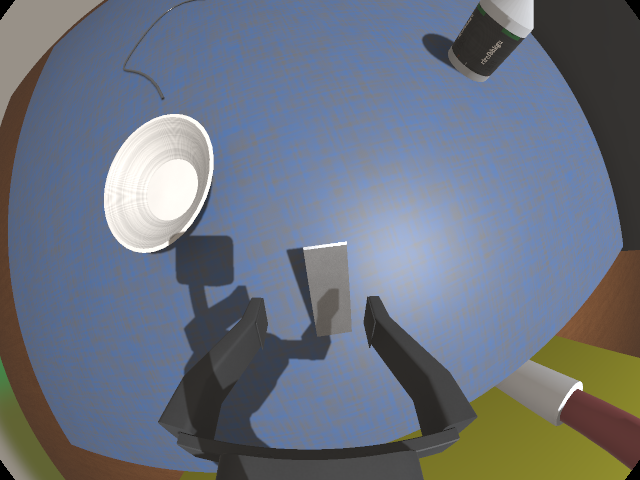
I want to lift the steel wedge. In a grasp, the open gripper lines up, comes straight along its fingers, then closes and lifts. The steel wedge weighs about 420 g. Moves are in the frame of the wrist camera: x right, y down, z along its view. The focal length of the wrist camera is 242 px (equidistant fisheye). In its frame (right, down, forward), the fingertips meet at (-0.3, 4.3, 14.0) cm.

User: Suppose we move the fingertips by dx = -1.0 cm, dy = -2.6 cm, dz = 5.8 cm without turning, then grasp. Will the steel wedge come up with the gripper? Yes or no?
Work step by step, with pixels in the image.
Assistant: Open fingertips: (268, 260) and (341, 260)
Their height above the table: 1.2 cm
Way in: a finger hits the steel wedge at (343, 285).
Answer: No

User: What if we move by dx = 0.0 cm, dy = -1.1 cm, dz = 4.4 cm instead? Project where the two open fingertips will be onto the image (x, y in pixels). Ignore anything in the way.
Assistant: (278, 281) and (355, 280)

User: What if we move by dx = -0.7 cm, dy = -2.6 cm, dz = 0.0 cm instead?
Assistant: (252, 268) and (354, 267)
